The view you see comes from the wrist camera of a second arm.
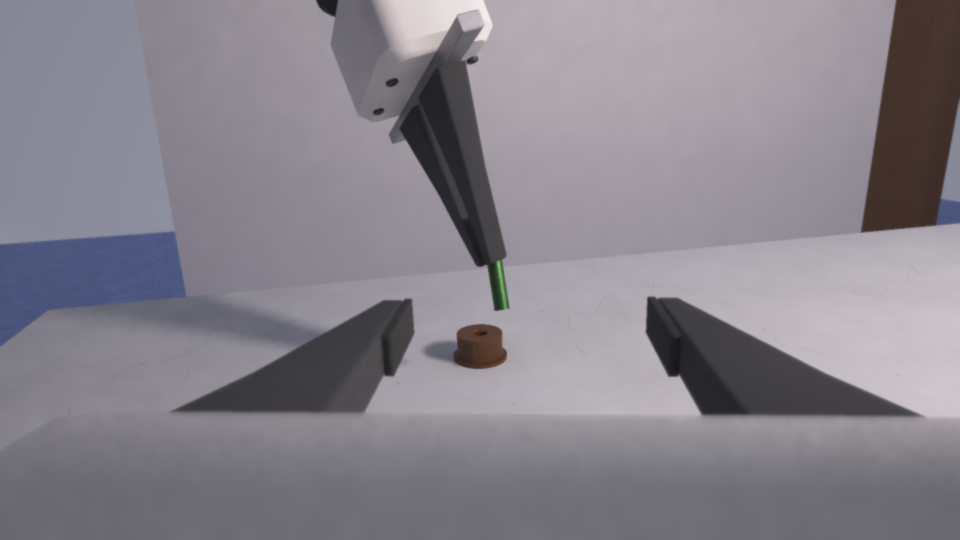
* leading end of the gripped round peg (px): (502, 309)
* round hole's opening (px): (479, 332)
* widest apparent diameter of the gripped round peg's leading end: 16 px
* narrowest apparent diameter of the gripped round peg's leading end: 1 px
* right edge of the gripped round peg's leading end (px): (509, 308)
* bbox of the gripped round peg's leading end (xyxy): [494, 308, 509, 311]
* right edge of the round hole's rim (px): (486, 332)
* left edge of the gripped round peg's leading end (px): (494, 311)
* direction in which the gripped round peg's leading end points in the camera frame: [0.15, 0.99, -0.04]
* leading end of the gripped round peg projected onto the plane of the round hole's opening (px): (503, 358)

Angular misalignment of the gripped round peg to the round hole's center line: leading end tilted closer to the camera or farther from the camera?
closer

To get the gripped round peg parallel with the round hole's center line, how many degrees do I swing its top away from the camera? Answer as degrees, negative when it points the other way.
-19

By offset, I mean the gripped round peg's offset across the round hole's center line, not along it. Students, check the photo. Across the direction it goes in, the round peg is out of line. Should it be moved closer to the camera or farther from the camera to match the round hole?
Farther

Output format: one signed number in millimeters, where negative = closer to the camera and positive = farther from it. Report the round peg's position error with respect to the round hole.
-30.0

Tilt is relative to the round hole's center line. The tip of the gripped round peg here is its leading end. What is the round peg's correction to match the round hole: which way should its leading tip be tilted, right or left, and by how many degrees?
Left, 7 degrees

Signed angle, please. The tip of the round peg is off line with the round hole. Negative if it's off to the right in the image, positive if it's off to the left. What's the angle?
-7°
